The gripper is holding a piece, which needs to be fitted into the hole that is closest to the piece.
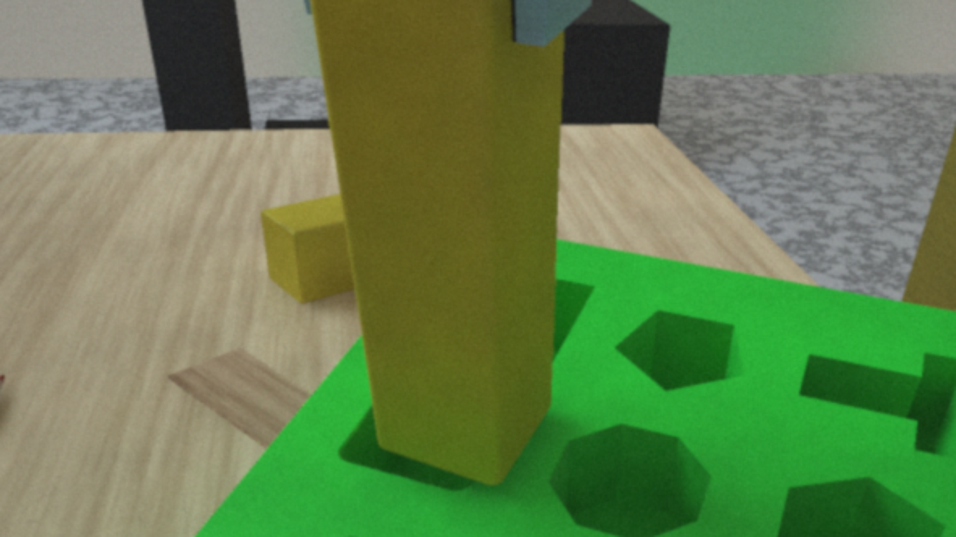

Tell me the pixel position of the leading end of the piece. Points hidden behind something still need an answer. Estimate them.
(466,424)
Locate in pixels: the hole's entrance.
(428,427)
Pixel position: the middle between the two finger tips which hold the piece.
(448,9)
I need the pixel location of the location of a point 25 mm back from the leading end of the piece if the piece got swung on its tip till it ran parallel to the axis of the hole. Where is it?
(460,356)
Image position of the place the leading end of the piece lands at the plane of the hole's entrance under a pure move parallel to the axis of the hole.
(467,434)
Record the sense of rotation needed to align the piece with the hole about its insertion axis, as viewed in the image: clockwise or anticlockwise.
anticlockwise
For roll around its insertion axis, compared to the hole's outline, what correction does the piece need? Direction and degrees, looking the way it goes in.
Counterclockwise 4°
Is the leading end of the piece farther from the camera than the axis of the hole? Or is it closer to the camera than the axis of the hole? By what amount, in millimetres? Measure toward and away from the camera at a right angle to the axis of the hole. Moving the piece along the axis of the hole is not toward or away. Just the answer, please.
5 mm closer
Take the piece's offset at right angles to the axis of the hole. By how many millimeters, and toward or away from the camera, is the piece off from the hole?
5 mm toward the camera.
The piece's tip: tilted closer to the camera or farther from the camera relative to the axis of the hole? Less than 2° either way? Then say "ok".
ok
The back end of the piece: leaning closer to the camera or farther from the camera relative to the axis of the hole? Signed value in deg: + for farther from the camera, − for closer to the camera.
-1
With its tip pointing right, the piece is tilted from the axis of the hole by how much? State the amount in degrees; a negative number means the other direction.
-1
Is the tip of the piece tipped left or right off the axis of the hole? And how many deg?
1° left
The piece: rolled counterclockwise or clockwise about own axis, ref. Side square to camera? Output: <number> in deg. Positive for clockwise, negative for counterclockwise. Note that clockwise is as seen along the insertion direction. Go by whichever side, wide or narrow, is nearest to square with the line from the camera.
+29
